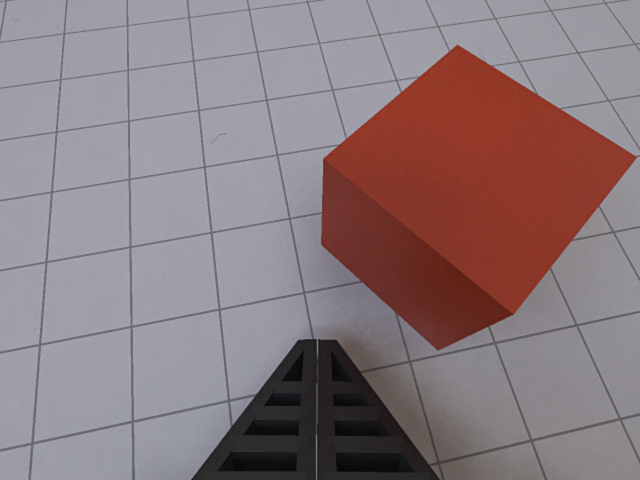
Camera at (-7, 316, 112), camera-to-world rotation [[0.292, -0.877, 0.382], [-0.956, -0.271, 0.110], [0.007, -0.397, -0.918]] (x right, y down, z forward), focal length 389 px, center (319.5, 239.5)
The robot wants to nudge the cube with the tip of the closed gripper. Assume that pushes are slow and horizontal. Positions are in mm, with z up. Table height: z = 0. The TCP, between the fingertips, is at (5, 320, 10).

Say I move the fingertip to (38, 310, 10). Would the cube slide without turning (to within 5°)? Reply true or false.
false
